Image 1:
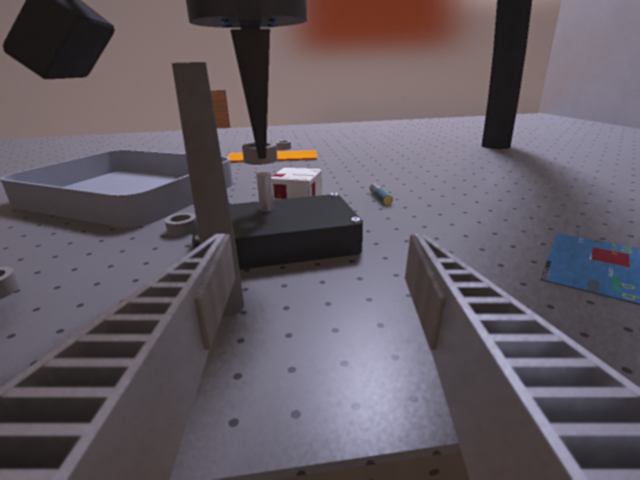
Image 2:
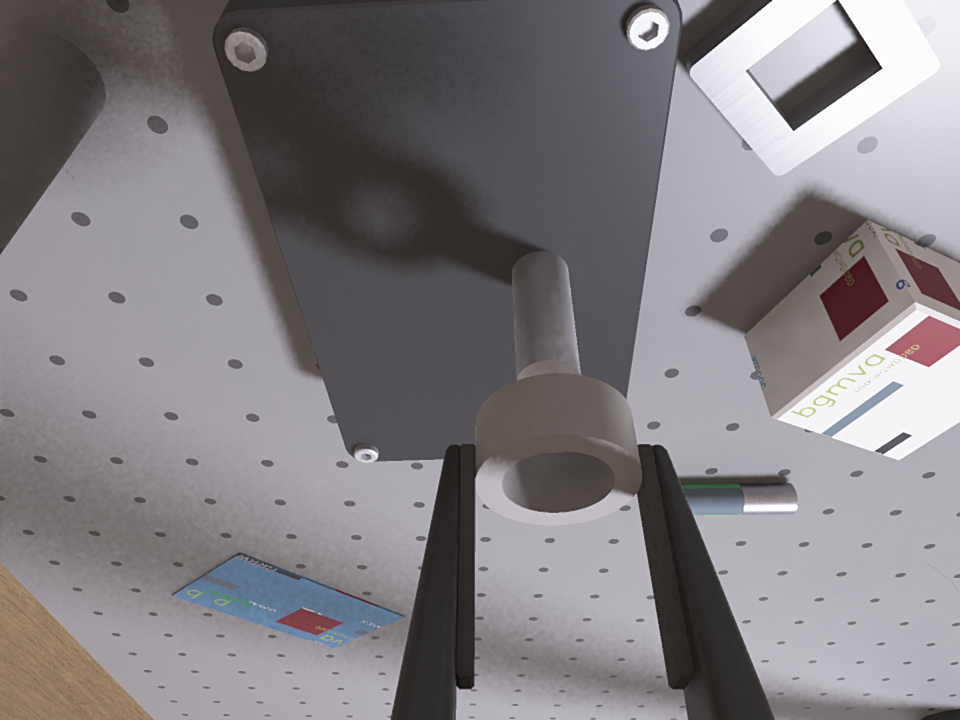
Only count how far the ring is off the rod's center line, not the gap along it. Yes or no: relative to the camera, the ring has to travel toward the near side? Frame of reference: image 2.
No
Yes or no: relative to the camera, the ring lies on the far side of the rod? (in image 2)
No
